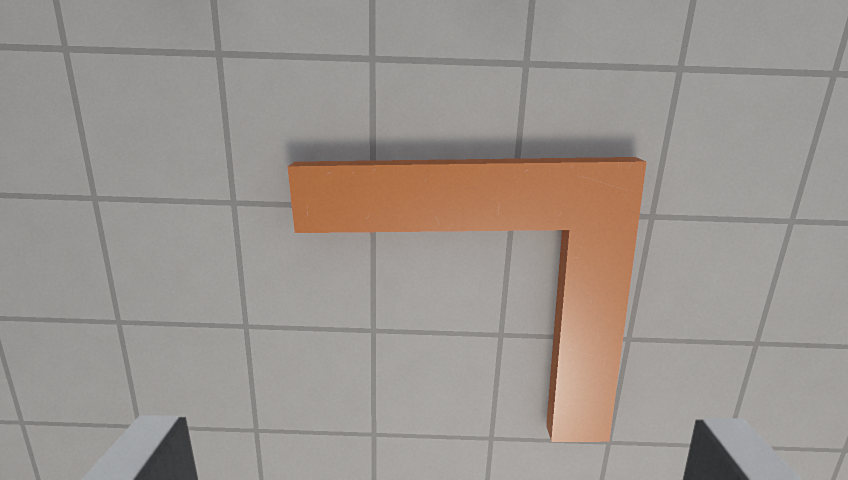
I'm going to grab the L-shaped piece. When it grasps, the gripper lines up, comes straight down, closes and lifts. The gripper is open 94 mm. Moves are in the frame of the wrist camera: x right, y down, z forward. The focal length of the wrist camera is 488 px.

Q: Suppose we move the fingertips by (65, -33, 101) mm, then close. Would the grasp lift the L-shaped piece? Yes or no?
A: No

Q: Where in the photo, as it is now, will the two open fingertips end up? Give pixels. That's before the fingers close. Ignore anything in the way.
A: (476, 262) and (713, 262)
